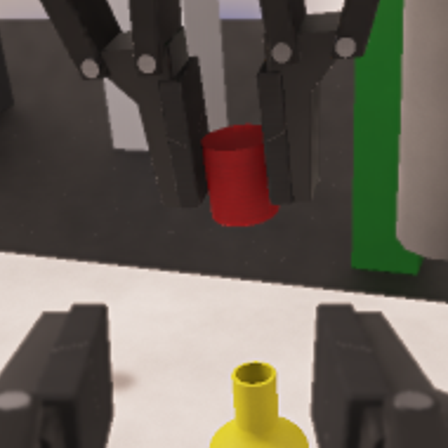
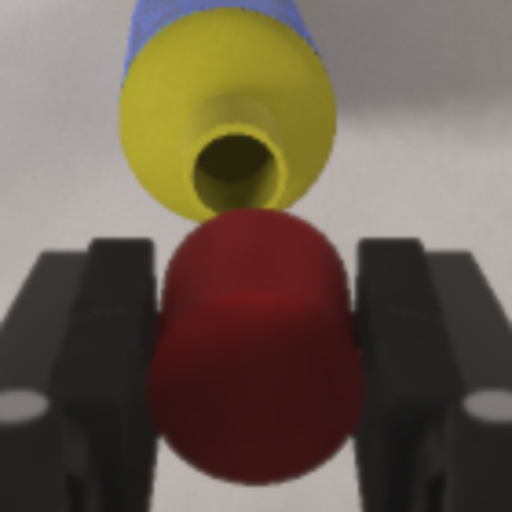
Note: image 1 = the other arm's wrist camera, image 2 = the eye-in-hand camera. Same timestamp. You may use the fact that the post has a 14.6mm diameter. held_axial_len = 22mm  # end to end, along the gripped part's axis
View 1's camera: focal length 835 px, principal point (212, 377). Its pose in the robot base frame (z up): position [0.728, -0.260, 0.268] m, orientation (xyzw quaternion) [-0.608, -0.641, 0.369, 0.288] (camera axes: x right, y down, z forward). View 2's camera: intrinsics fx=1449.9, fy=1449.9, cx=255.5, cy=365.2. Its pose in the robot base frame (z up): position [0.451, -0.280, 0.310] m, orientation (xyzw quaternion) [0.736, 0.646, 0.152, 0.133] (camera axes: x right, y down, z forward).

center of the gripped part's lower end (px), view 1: (245, 211)
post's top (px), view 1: (254, 373)
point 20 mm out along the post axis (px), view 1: (250, 319)
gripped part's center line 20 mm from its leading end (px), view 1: (237, 144)
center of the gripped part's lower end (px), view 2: (256, 296)
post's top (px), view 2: (235, 176)
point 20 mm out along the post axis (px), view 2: (242, 219)
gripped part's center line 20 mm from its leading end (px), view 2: (256, 381)
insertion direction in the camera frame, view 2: [-0.05, -0.39, 0.92]
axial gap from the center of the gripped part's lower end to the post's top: 54.4 mm
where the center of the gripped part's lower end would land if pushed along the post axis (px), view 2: (235, 157)
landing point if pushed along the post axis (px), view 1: (255, 368)
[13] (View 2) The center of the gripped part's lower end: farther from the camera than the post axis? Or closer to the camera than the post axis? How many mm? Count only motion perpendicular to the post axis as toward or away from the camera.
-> closer, 2.6 mm
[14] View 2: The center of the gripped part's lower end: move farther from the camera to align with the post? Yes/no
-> yes
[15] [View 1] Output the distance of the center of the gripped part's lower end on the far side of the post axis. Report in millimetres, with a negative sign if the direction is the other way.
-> 2.6
